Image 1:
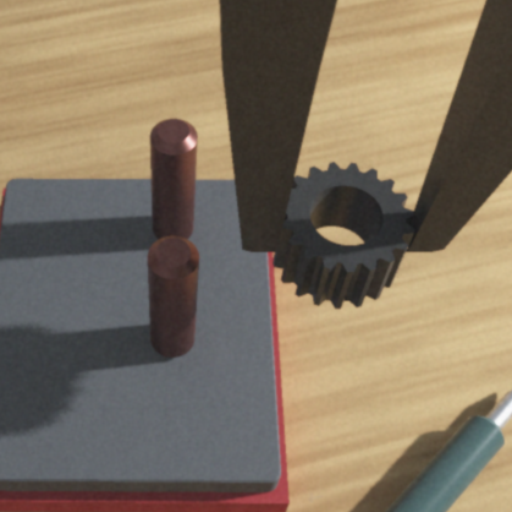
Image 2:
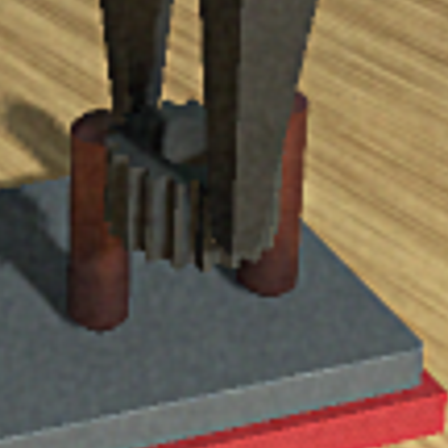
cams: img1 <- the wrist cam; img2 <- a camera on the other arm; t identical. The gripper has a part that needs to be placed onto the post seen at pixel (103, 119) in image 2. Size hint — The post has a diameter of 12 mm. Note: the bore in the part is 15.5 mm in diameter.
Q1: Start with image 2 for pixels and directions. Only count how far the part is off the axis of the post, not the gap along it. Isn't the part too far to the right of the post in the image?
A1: Yes

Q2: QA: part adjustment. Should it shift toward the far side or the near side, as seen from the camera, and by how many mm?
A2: Far side, 33 mm

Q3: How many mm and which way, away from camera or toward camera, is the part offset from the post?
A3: 33 mm toward the camera.

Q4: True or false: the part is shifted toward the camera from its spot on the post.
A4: True
